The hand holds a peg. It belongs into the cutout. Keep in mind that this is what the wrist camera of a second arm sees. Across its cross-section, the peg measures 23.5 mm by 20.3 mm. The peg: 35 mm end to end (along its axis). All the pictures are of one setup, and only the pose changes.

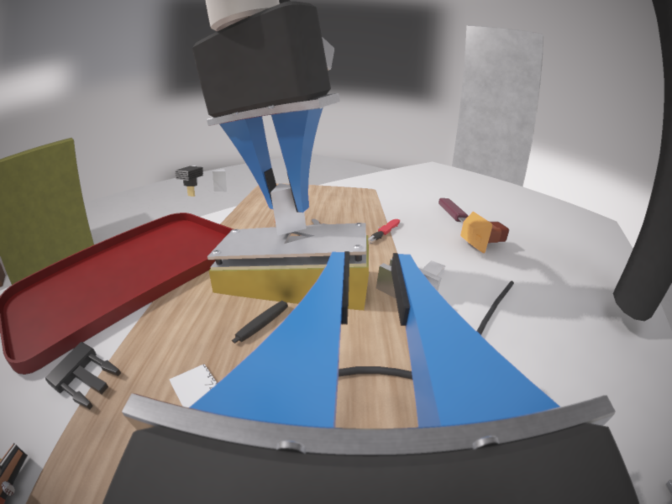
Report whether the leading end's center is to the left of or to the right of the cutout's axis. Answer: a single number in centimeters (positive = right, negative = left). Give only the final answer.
-0.46
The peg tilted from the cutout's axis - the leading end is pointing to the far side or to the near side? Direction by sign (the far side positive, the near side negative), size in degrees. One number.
2
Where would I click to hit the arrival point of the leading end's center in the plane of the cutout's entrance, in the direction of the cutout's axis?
[290, 233]
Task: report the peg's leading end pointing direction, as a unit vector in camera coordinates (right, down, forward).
[0.07, 0.87, 0.48]

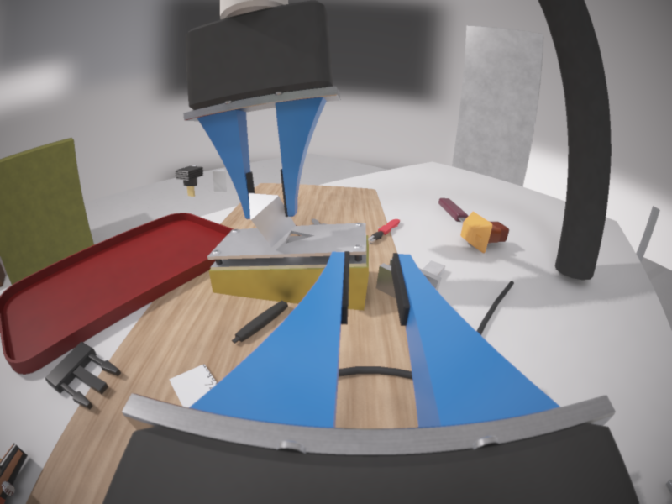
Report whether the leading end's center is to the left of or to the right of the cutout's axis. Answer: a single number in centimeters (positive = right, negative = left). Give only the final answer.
-1.29
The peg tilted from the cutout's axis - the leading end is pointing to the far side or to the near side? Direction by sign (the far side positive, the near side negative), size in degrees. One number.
31
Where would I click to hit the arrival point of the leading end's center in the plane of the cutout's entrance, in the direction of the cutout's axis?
[280, 243]
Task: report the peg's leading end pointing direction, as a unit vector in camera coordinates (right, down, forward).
[0.21, 0.48, 0.85]

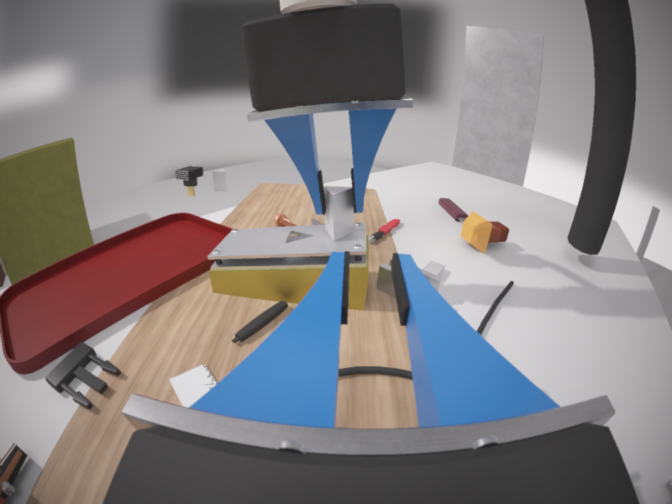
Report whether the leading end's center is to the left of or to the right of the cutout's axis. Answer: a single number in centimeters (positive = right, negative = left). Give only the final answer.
3.19
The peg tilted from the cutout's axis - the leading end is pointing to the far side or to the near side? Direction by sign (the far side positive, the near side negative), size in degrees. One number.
2
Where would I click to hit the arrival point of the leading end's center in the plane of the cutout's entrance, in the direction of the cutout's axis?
[337, 233]
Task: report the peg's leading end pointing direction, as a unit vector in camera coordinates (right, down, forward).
[0.03, 0.88, 0.48]

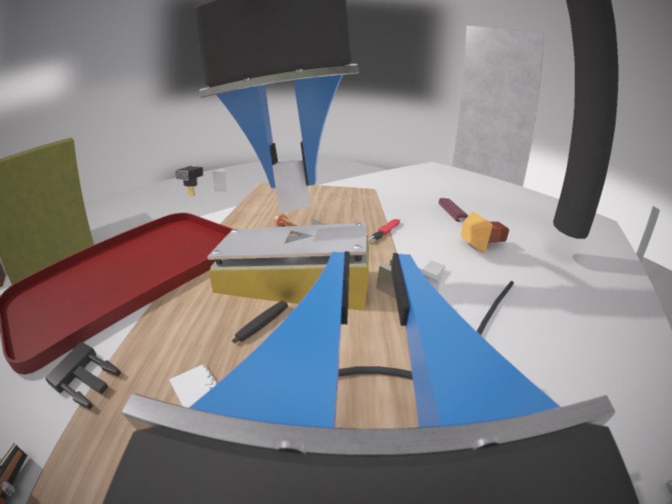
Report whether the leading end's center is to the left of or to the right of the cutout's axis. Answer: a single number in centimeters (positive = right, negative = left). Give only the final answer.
0.00
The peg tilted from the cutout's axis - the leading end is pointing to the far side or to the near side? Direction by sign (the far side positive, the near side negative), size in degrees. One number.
0
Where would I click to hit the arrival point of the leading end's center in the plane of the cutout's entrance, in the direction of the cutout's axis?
[296, 236]
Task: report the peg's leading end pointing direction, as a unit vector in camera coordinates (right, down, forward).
[0.08, 0.89, 0.45]

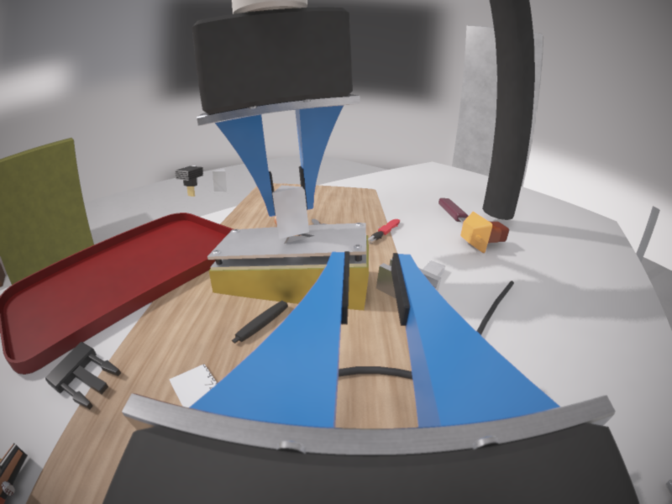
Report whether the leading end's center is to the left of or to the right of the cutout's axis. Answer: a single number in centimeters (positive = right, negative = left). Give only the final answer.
-0.31
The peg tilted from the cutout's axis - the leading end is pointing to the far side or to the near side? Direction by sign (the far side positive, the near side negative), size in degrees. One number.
-2
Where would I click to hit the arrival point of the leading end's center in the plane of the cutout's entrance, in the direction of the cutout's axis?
[292, 238]
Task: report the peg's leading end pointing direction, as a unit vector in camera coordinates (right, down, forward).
[0.07, 0.90, 0.42]

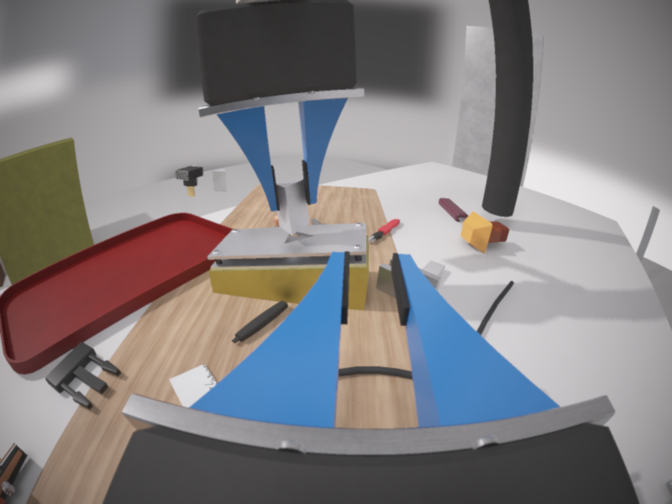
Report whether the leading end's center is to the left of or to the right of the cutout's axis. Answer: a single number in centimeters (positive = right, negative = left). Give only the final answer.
-0.14
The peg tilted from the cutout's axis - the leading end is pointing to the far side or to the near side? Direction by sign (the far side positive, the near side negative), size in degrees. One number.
0
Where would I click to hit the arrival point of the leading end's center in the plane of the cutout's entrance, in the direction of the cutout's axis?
[295, 239]
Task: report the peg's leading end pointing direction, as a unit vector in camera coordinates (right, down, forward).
[0.08, 0.89, 0.45]

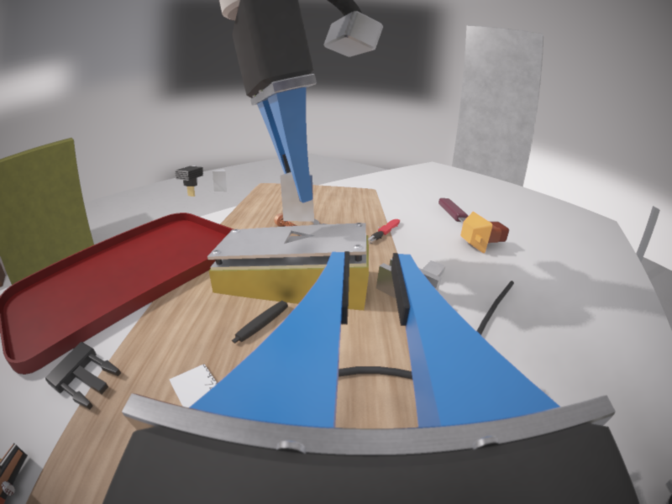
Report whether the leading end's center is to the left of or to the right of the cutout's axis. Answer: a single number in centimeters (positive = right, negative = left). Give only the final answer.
0.52
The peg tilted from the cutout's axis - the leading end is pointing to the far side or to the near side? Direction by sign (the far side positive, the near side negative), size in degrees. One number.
1
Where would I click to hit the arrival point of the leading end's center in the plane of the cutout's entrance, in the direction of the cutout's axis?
[303, 235]
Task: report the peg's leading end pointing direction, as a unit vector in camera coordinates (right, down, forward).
[0.01, 0.89, 0.45]
